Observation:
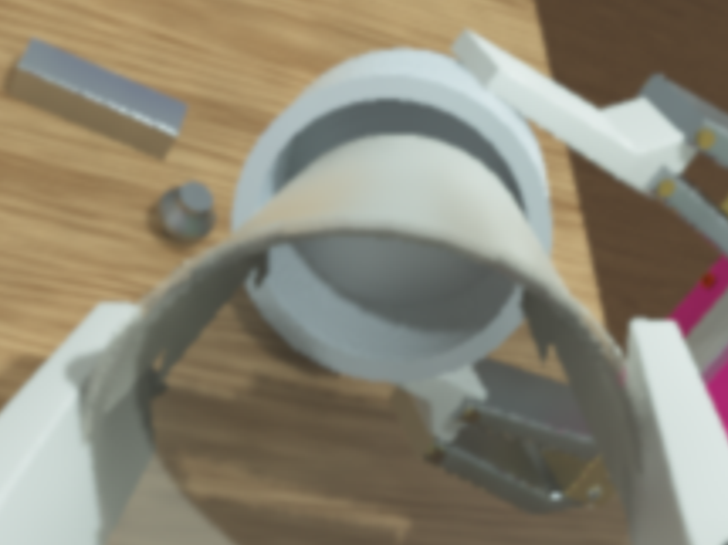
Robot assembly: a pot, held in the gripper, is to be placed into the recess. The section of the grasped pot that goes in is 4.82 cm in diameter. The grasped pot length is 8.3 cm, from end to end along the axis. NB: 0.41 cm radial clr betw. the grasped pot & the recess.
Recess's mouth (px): (390, 234)
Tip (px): (397, 265)
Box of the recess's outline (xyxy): [255, 98, 528, 361]
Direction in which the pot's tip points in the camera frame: [-0.02, -0.29, 0.96]
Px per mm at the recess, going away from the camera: 4.7
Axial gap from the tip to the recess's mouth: 27.5 mm
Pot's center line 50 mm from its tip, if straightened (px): (366, 380)
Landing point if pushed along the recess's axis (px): (408, 222)

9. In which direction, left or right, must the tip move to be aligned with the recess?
Left

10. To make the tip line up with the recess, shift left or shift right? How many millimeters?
Left, 2.9 mm

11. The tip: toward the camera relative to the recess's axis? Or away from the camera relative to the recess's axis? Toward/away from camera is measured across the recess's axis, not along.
Toward

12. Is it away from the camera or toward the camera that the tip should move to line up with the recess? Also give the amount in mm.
Away, 3.6 mm
